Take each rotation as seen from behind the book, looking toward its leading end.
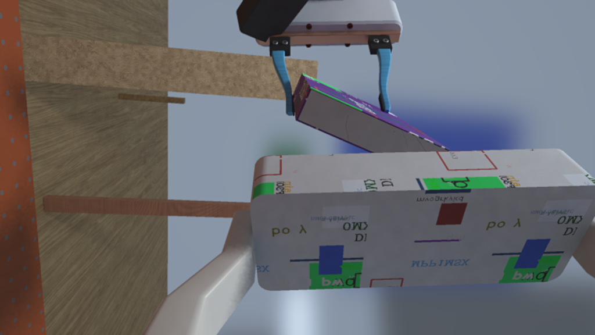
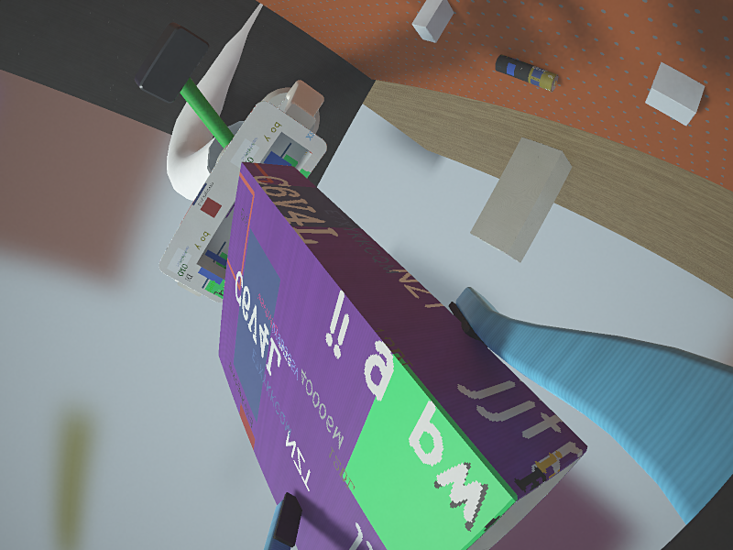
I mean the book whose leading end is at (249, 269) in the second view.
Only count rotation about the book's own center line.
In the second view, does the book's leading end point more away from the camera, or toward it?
Away
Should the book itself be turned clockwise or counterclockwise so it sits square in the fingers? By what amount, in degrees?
25° clockwise
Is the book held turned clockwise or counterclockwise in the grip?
Counterclockwise
